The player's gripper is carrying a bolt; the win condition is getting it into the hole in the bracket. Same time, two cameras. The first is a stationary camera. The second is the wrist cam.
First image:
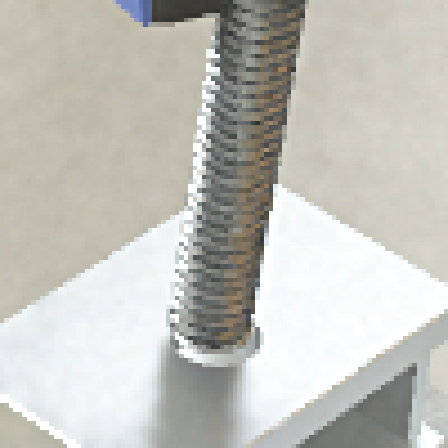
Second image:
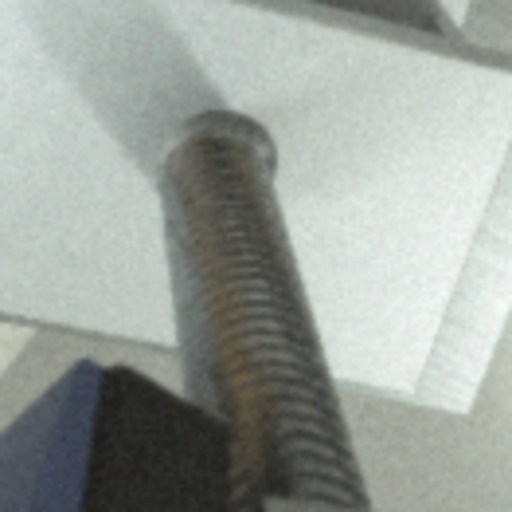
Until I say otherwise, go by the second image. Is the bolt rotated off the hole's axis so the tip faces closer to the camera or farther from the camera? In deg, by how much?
Farther, 3 deg

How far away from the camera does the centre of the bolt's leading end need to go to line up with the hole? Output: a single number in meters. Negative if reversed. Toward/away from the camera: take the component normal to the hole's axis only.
-0.0013

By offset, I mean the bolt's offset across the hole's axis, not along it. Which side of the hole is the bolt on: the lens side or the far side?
the far side
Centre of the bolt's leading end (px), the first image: (209, 328)
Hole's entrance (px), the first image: (216, 336)
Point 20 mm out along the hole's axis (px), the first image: (227, 221)
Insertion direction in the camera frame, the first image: [-0.07, 0.87, 0.50]
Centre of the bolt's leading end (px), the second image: (214, 179)
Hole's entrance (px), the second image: (218, 165)
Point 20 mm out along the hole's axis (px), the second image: (238, 264)
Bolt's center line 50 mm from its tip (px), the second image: (275, 470)
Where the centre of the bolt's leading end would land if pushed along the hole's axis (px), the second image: (213, 177)
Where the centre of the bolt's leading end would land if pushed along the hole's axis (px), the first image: (208, 331)

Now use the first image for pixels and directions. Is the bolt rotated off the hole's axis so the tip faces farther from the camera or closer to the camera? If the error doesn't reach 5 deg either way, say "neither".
neither
